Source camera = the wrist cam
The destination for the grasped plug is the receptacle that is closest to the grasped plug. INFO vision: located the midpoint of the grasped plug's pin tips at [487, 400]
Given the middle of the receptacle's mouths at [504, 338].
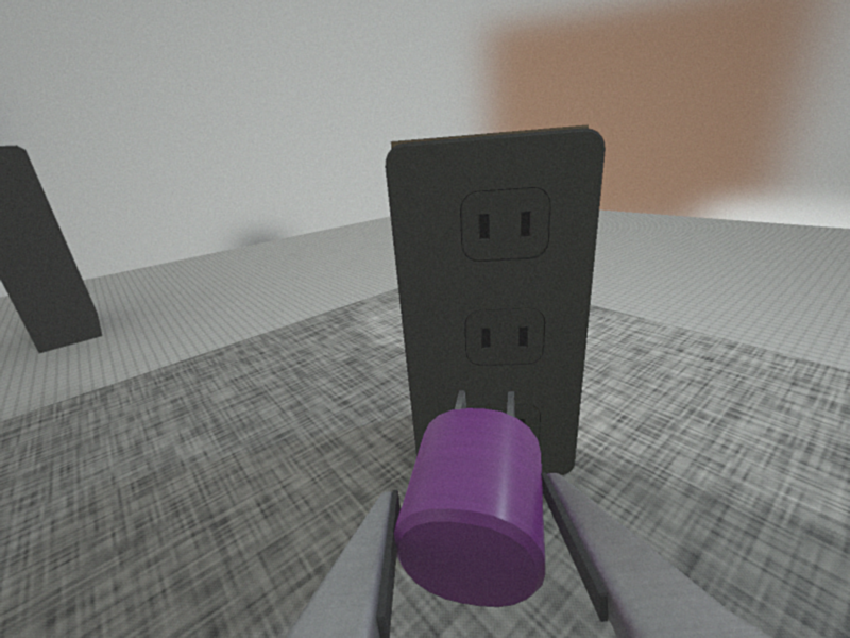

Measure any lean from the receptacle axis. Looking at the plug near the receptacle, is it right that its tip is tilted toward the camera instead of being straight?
Yes

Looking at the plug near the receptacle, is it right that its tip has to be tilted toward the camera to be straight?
No
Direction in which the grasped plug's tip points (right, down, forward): [0.21, -0.45, 0.87]
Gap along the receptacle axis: 37.0 mm
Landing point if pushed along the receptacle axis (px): [480, 337]

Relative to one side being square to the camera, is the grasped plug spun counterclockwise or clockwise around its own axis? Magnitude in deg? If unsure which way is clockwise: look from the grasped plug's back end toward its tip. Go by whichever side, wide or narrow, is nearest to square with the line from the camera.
Counterclockwise, 9 deg
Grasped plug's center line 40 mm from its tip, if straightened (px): [501, 536]
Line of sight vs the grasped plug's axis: 39 deg
